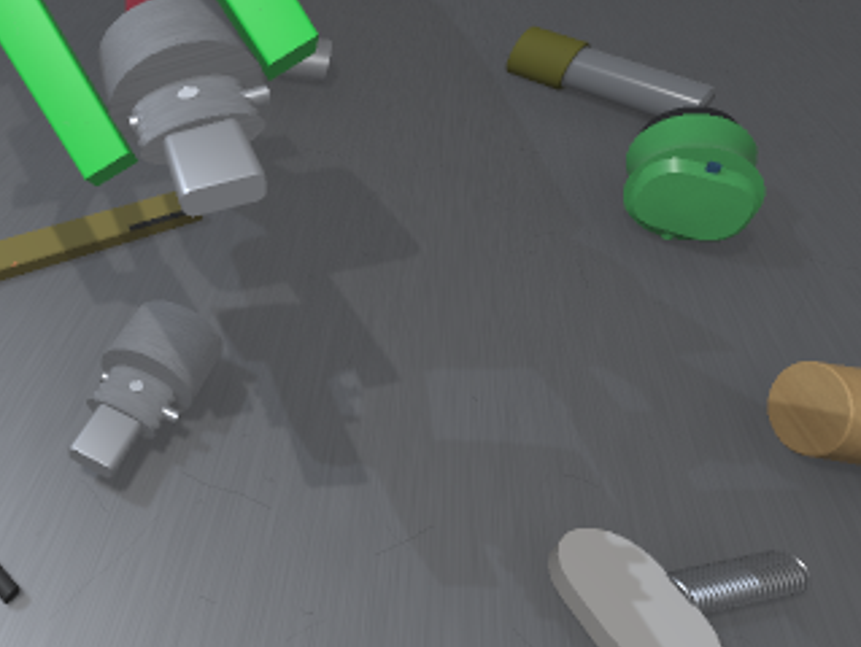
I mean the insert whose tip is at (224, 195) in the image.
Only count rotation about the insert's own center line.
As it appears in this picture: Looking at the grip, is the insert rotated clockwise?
yes
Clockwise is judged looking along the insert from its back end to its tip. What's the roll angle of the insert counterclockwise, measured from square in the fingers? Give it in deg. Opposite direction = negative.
17
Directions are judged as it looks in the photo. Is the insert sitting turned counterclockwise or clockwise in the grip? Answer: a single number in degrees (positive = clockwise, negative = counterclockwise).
17
